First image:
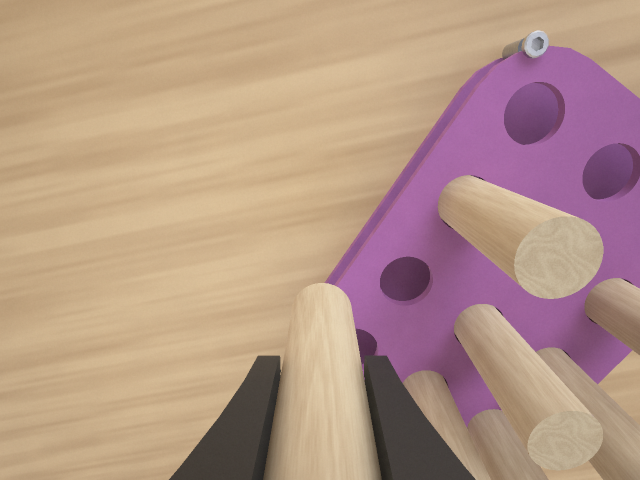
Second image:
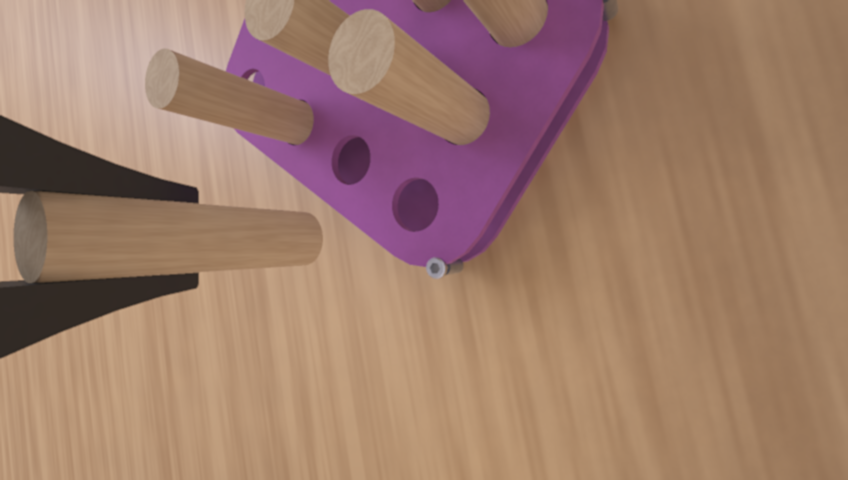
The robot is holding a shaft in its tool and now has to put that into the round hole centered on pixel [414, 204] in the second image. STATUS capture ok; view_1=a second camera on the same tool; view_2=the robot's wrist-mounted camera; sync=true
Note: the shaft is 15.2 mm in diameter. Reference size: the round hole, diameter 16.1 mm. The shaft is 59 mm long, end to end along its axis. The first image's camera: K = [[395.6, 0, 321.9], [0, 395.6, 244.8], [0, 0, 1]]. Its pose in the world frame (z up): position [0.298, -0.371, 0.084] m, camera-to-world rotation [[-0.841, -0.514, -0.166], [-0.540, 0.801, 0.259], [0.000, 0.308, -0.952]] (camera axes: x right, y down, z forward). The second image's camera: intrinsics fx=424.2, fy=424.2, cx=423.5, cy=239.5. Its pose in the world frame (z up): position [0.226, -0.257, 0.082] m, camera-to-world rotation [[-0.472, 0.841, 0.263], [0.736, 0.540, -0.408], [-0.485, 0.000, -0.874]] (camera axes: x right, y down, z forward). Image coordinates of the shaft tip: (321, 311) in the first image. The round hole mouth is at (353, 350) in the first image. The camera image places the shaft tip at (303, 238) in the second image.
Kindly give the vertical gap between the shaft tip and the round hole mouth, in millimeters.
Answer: 20.2
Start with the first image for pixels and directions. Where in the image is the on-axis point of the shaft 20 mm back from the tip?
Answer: (322, 352)
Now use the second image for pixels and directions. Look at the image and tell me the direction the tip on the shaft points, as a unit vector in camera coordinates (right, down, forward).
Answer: [0.52, 0.00, 0.85]
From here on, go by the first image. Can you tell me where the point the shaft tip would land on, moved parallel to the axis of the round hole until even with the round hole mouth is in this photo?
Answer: (321, 279)
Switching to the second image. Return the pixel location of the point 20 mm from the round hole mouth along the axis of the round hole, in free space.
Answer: (375, 199)
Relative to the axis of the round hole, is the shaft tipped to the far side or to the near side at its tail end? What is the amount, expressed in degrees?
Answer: 2 degrees to the far side
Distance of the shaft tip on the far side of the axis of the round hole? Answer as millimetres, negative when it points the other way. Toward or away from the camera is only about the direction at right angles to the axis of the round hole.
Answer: 23.8
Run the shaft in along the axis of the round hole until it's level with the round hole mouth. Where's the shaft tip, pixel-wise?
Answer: (349, 238)
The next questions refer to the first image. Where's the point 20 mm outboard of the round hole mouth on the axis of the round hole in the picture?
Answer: (358, 391)
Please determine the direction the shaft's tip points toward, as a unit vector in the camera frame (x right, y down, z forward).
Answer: [0.00, -0.27, 0.96]
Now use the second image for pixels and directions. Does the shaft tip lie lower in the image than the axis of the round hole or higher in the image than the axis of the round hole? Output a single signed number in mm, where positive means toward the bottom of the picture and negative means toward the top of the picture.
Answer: 11.8
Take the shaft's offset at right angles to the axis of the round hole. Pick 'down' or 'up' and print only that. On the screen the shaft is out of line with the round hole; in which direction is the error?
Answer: down
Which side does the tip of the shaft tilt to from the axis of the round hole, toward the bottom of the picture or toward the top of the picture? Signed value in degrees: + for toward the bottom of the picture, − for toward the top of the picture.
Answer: 0
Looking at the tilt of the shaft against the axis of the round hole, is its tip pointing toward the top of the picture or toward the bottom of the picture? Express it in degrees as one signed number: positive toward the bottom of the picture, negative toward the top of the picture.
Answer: 0
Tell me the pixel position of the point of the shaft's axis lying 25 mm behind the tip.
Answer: (221, 238)
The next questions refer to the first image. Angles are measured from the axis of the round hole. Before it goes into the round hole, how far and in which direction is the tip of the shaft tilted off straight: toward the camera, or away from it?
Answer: 2° away from the camera
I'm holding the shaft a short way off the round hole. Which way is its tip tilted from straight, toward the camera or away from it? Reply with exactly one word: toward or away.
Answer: away
